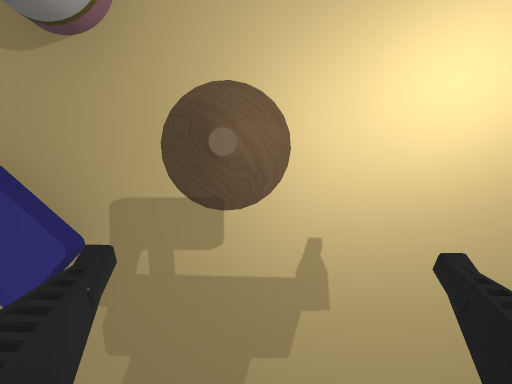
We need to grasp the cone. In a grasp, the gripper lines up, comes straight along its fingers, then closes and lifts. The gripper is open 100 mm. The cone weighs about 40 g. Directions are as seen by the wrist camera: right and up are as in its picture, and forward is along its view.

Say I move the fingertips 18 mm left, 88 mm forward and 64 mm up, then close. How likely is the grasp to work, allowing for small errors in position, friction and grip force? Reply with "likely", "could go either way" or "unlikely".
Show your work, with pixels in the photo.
Open fingertips: [147, 113] and [323, 119]
Their height above the table: 23 mm
Way in: clear.
The fingers overlap it by 10 mm from their tips.
They meet a corner or a slope.
That's too steep for friction to hold.
Answer: unlikely

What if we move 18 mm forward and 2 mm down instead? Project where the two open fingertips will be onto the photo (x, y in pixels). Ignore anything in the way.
[135, 249] and [409, 256]

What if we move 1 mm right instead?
[119, 253] and [438, 261]

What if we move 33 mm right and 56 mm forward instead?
[233, 232] and [442, 237]

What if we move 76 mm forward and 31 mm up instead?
[174, 168] and [361, 174]
